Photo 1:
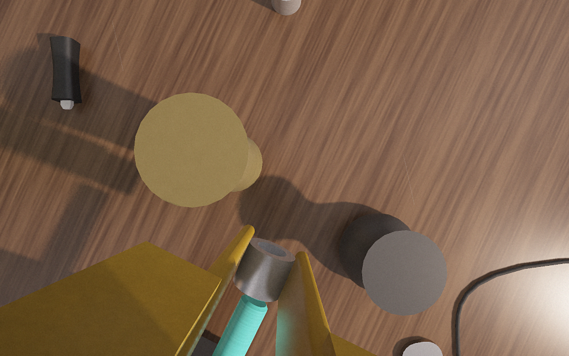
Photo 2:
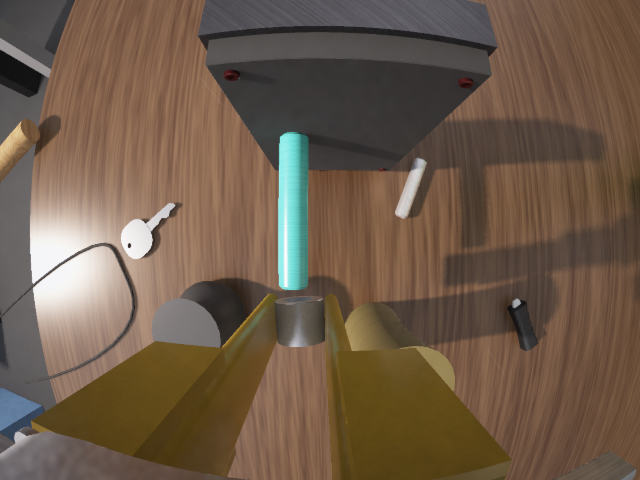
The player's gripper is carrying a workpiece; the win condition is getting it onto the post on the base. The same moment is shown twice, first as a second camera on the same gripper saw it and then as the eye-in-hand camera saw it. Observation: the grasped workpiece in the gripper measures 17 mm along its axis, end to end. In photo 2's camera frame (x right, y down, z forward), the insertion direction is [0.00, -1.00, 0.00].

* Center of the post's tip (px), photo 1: (255, 300)
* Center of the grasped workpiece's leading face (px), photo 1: (256, 287)
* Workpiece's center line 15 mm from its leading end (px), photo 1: (270, 253)
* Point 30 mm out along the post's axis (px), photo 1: (289, 232)
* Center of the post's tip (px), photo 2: (293, 287)
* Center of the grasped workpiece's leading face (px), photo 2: (298, 299)
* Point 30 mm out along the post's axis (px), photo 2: (294, 357)
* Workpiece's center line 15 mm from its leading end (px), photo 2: (301, 335)
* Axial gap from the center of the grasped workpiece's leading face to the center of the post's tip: 5 mm
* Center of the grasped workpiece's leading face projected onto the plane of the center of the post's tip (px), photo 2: (298, 288)
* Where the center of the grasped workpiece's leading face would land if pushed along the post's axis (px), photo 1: (251, 298)

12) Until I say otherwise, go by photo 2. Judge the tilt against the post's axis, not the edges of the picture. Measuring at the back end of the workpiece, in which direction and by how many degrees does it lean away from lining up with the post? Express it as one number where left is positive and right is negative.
-3.6°

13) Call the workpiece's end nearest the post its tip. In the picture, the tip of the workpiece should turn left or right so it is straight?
right

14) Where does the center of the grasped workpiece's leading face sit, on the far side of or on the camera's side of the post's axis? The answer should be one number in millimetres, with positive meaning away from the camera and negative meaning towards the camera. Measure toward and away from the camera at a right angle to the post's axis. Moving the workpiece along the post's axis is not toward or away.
0

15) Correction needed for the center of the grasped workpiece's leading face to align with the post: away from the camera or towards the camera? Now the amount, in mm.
0 mm

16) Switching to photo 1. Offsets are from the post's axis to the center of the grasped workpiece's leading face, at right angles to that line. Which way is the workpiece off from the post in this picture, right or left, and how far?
Left, 2 mm

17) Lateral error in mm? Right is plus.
-2 mm
